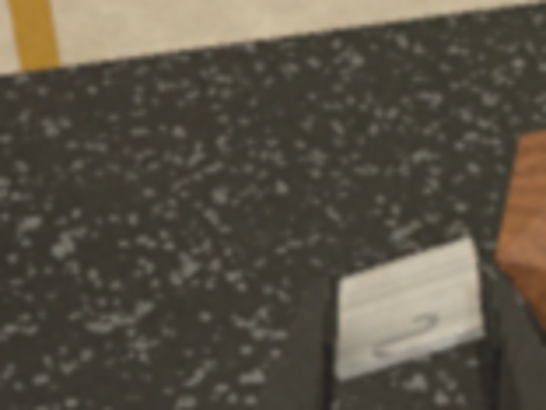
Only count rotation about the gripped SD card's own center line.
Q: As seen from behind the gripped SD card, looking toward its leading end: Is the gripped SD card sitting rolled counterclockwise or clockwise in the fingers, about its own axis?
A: counterclockwise

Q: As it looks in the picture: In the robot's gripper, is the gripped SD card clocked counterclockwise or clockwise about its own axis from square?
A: counterclockwise

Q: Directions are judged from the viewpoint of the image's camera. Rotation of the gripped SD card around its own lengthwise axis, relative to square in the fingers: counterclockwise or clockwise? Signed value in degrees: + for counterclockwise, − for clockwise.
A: 21
